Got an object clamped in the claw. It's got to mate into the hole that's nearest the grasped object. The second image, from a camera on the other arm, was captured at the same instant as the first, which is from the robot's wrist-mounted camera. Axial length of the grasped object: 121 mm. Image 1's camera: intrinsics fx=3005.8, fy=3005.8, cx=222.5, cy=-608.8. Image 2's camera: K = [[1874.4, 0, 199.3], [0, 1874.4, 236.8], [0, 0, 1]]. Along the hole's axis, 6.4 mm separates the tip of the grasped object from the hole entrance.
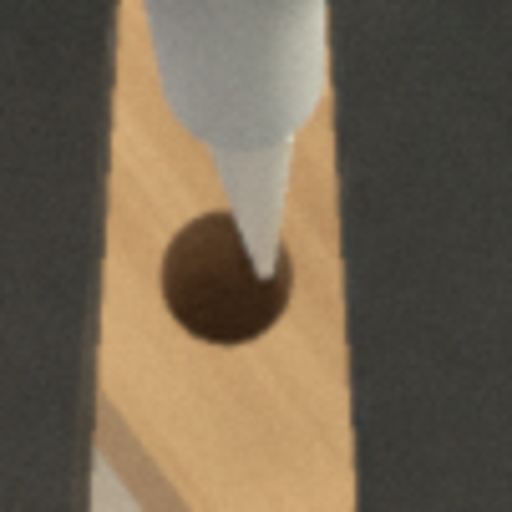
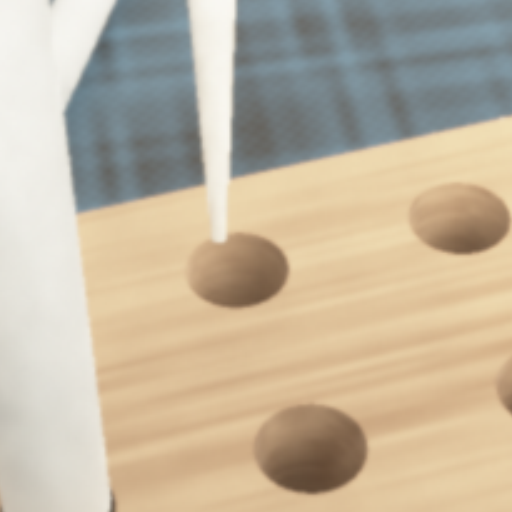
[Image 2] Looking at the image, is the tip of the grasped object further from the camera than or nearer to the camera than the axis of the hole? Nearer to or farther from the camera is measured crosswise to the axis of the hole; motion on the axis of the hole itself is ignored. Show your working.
Leading end at [218, 237], hole at [237, 269]
Gap along the axis ≈ 6.4 mm
Pushed straight in, it lands at [221, 288]
Its miss has a component of 17.7 px nearer to the camera
Scale that way ≈ 8.05 px/mm
Offset = 17.7 / 8.05 = 2.2 mm
Final answer: nearer

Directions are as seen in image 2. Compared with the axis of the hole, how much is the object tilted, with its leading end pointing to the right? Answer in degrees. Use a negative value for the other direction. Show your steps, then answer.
Leading end at [218, 237]
20 mm back along its center line: [213, 56]
If it were straight, that would be at [210, 61]
The difference has a component of 3.5 px to the right
At about 12.53 px/mm, that's 3.5 / 12.53 = 0.3 mm
Its rear end leans asin(0.3 / 20) = 1° that way, so its leading end points to the left
Final answer: -1

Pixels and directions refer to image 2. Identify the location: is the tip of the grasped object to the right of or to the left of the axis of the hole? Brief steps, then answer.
Leading end at [218, 237], hole at [237, 269]
Gap along the axis ≈ 6.4 mm
Pushed straight in, it lands at [221, 288]
Its miss has a component of 16.8 px to the left
Scale that way ≈ 11.1 px/mm
Offset = 16.8 / 11.1 = 1.5 mm
Final answer: left

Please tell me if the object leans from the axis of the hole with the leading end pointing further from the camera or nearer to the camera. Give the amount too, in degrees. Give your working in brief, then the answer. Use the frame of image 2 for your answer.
If it were straight, the object would be seen about 45° from end-on
It's seen about 47° from end-on
Its rear end leans 47 - 45 = 2° further from the camera, so its leading end points nearer to the camera
Final answer: nearer, 2°

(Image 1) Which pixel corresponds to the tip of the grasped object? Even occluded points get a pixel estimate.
[265, 267]

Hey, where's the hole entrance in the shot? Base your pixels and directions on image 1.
[226, 277]

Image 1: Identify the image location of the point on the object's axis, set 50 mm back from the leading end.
[245, 91]

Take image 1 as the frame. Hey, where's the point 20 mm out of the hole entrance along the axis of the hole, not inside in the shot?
[227, 219]

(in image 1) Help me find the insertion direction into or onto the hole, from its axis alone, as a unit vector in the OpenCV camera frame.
[0.00, 0.45, 0.89]

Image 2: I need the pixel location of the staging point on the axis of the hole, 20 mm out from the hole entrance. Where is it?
[230, 103]

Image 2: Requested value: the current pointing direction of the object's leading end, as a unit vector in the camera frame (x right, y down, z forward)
[0.03, 0.73, 0.69]

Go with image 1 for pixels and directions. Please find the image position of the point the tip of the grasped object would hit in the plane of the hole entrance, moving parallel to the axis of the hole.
[263, 284]
